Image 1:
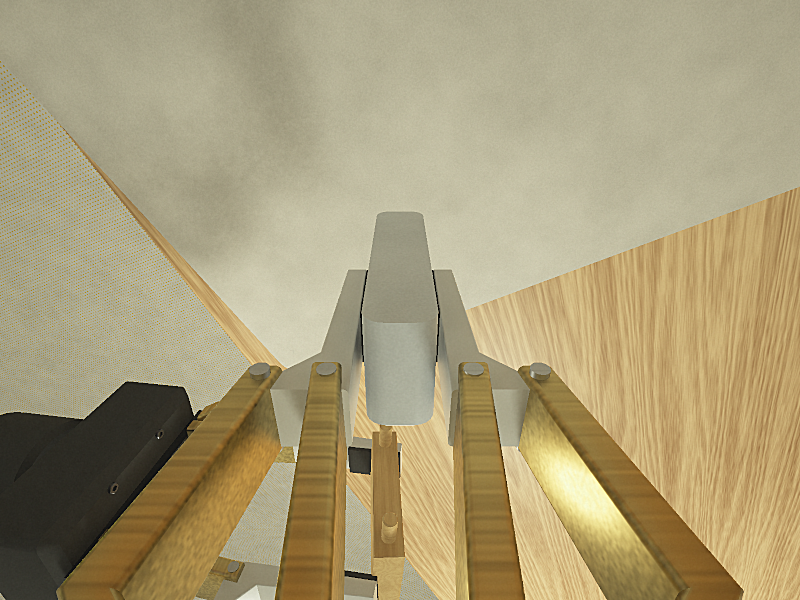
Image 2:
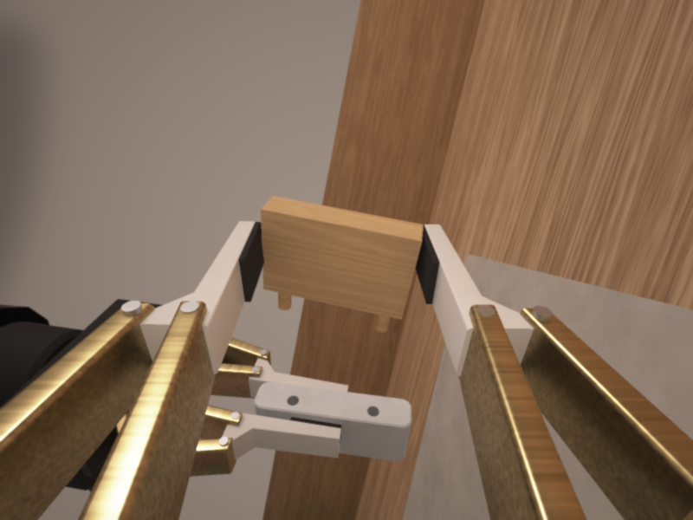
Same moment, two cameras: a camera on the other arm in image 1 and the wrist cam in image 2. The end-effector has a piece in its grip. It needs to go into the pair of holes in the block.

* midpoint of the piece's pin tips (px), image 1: (388, 466)
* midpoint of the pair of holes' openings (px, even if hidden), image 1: (394, 335)
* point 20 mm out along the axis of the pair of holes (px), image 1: (394, 380)
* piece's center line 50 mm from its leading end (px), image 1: (383, 530)
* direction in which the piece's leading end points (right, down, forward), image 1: [0.06, -0.84, -0.54]
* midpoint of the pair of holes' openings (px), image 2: (332, 405)
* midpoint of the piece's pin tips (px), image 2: (331, 317)
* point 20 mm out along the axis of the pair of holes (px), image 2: (332, 381)
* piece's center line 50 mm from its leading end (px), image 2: (342, 224)
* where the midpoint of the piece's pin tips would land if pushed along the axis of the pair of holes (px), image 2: (331, 410)
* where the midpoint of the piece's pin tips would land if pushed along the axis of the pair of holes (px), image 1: (385, 335)
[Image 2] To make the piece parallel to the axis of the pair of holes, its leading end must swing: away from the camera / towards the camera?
towards
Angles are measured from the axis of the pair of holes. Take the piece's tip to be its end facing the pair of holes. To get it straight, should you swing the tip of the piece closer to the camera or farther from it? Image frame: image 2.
closer
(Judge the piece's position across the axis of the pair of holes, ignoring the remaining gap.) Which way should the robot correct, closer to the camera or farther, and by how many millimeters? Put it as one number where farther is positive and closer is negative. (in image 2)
+3.1 mm
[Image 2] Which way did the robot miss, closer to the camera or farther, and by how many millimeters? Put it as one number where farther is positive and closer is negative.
-3.1 mm
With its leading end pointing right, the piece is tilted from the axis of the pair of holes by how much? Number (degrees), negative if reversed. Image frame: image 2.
-4
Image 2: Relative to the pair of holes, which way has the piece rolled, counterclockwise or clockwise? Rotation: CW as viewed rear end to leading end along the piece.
clockwise
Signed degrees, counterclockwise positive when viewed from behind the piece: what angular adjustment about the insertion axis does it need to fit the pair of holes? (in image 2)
+4
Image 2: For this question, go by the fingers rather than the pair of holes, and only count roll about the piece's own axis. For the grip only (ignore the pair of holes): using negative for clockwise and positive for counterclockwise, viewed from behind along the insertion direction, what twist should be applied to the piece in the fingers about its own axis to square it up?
12°
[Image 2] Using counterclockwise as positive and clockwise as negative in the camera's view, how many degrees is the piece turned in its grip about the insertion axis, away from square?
-12°
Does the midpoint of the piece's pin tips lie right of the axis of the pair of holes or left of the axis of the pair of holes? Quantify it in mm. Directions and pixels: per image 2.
left, 0.6 mm
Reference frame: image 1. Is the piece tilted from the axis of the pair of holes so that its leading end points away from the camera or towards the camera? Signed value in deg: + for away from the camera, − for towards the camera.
-5
